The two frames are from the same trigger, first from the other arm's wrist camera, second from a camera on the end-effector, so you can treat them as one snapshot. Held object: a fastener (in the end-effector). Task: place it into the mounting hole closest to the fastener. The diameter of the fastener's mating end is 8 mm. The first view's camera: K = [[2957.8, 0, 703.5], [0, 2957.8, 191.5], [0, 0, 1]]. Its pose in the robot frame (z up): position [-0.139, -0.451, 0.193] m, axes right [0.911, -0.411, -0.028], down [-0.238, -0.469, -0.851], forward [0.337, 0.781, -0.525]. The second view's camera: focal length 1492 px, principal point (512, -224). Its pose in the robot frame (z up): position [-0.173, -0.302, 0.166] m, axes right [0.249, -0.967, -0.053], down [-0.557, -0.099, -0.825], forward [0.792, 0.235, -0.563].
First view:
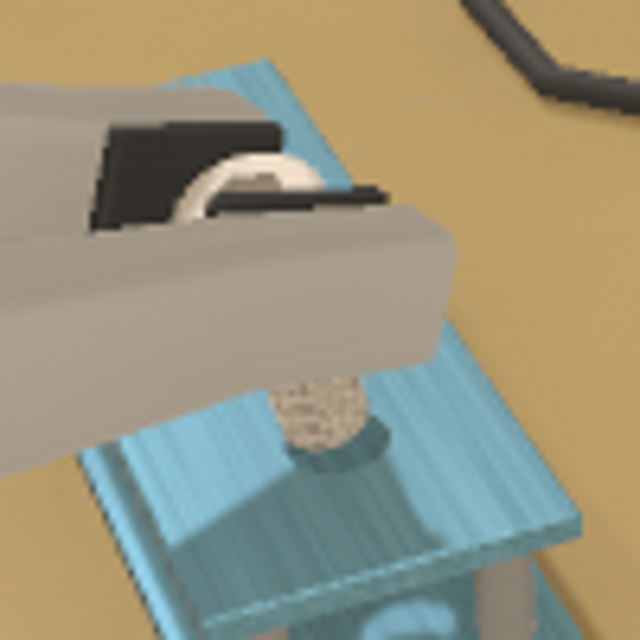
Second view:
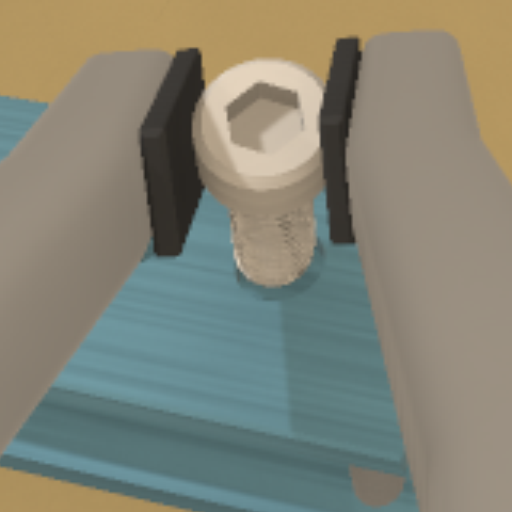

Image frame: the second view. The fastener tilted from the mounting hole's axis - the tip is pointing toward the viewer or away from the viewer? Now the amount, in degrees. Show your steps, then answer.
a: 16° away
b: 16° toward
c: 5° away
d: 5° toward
Tip at (274, 249)
20 mm back along its center line: (268, 156)
If it were straight, that would be at (243, 108)
The difference has a component of 45.9 px toward the viewer
At about 8.13 px/mm, that's 45.9 / 8.13 = 5.6 mm
Its top leans asin(5.6 / 20) = 16° that way, so its tip points away from the viewer
Answer: a
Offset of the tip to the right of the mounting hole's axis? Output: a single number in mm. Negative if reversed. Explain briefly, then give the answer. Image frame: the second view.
Tip at (274, 249), mounting hole at (280, 262)
Gap along the axis ≈ 3.2 mm
Pushed straight in, it lands at (279, 270)
Its miss has a component of 2.7 px to the left
Scale that way ≈ 10.21 px/mm
Offset = 2.7 / 10.21 = 0.3 mm
Answer: -0.3
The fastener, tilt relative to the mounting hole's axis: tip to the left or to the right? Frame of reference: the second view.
left
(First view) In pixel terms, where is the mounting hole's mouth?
(337, 441)
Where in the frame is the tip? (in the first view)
(325, 415)
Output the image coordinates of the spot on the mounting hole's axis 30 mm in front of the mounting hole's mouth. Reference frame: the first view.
(303, 142)
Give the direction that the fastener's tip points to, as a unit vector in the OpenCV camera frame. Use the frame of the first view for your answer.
[0.14, 0.67, 0.73]
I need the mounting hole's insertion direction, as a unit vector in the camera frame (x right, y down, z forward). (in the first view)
[0.03, 0.85, 0.53]
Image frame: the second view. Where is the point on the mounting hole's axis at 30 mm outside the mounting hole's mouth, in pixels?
(233, 47)
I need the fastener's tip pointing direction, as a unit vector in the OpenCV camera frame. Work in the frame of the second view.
[-0.09, 0.65, 0.75]
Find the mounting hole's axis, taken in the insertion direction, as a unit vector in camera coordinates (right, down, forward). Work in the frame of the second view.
[0.05, 0.82, 0.56]
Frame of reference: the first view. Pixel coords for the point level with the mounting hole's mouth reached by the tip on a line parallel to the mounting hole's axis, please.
(328, 445)
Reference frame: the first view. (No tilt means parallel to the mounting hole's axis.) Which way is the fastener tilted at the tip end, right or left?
Right
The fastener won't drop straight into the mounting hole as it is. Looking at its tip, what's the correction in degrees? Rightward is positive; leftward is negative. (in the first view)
-9°
